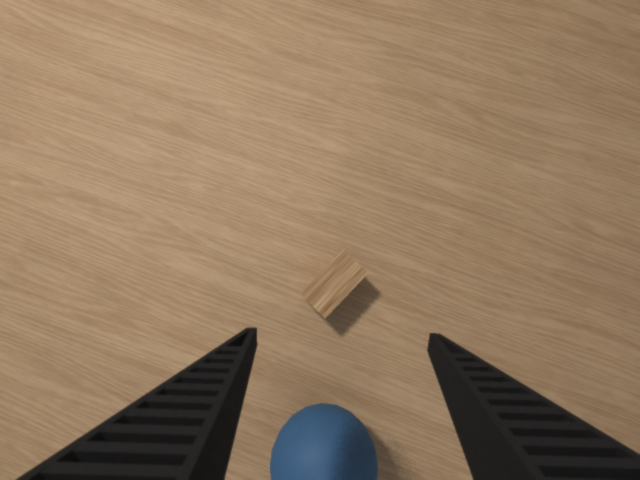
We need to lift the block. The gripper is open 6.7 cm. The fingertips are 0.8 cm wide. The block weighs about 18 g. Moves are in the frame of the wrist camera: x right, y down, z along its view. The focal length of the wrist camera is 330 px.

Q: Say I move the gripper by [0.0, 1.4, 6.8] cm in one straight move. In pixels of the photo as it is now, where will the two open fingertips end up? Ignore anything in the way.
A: [278, 326] and [390, 329]

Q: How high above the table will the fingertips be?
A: 6.6 cm

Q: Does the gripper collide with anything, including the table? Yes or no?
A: No

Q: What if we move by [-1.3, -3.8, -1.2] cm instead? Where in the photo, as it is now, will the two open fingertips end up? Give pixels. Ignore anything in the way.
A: [214, 239] and [402, 244]

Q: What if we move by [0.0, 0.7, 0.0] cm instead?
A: [257, 354] and [428, 359]

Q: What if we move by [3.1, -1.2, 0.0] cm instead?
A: [337, 304] and [508, 309]

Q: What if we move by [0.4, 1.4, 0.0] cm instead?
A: [268, 373] and [439, 378]
